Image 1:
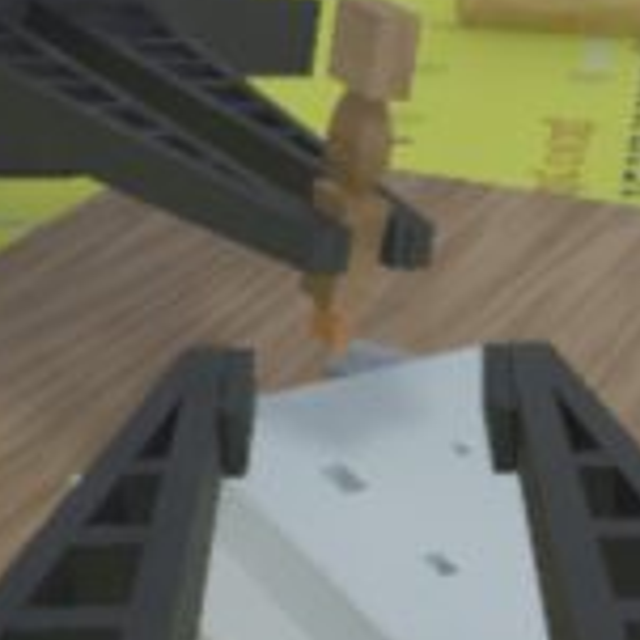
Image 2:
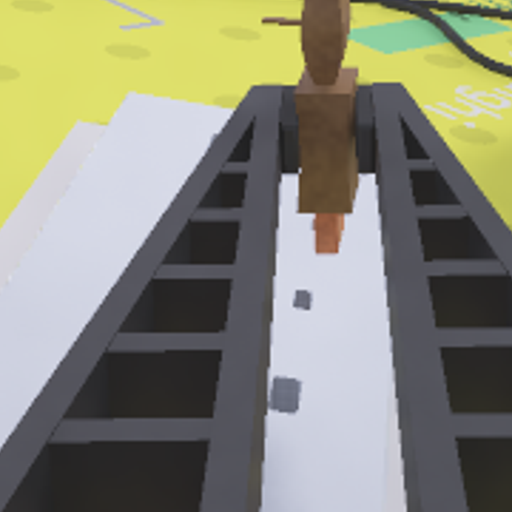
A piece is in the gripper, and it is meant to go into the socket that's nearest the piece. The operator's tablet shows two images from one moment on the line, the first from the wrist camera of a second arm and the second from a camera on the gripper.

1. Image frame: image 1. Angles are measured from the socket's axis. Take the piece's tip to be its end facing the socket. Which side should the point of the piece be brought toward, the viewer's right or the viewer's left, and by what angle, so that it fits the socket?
The viewer's right, 8.3°
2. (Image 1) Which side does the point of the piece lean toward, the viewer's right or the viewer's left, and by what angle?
The viewer's left, 8.3°
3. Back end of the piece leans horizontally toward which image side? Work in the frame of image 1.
Right
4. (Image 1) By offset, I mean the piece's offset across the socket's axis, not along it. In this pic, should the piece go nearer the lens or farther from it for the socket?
Farther
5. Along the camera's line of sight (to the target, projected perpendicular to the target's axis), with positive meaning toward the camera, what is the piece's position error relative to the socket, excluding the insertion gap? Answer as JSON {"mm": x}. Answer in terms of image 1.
{"mm": 1.7}
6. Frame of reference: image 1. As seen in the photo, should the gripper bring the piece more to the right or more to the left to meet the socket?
It should bring it more to the right.
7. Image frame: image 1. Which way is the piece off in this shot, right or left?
It's off to the left.
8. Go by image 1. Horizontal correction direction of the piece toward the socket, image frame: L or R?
R
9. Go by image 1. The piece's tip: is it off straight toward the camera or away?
Toward, by 5.0°.
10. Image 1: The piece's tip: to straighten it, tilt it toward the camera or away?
Away, by 5.0°.
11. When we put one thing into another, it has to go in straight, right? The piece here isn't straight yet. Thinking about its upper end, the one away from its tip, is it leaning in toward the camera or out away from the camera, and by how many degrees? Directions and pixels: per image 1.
Out away from the camera, 5.0 degrees.
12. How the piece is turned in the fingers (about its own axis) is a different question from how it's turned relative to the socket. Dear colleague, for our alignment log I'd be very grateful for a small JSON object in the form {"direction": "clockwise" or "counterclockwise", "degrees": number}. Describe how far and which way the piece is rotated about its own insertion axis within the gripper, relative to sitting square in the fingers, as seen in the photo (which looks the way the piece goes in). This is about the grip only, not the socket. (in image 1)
{"direction": "clockwise", "degrees": 6.8}
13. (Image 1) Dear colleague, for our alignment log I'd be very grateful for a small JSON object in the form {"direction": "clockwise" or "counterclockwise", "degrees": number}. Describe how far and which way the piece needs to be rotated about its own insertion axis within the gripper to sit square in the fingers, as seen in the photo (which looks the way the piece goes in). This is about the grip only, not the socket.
{"direction": "counterclockwise", "degrees": 6.8}
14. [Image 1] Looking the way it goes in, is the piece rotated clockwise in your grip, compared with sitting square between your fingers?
Yes
